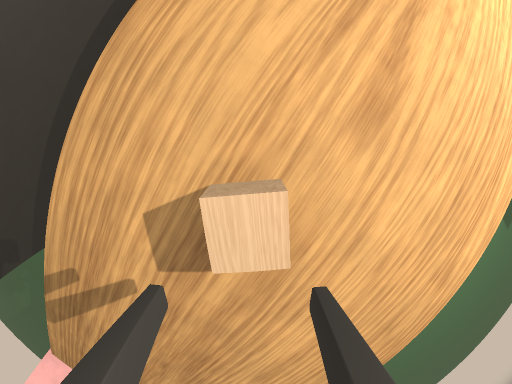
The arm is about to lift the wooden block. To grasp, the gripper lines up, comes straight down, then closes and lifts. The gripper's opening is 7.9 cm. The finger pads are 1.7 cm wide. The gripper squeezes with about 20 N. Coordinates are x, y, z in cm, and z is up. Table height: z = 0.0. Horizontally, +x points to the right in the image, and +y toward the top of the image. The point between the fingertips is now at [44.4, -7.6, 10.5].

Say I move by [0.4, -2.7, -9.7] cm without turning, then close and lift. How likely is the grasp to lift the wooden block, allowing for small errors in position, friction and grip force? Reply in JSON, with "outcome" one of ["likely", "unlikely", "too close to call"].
{"outcome": "too close to call"}

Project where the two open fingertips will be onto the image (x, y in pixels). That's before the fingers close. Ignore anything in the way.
[208, 254] and [290, 253]

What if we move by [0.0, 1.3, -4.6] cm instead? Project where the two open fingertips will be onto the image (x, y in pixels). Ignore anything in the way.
[184, 239] and [297, 239]

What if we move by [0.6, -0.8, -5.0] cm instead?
[196, 262] and [302, 262]
